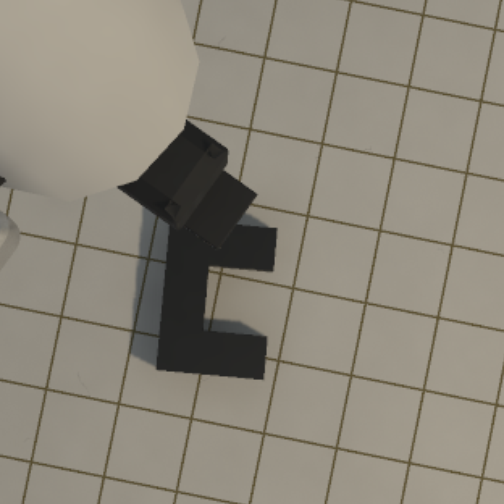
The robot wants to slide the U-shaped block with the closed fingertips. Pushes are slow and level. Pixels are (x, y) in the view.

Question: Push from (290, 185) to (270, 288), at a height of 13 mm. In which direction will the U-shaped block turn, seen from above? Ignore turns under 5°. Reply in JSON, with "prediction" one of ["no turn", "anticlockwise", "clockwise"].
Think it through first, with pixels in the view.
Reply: In the view, it goes mostly down.
The center of mass is at (209, 298).
The push's line passes right of the center of mass.
Pushing down, right of the center of mass, turns it clockwise.
Answer: {"prediction": "clockwise"}
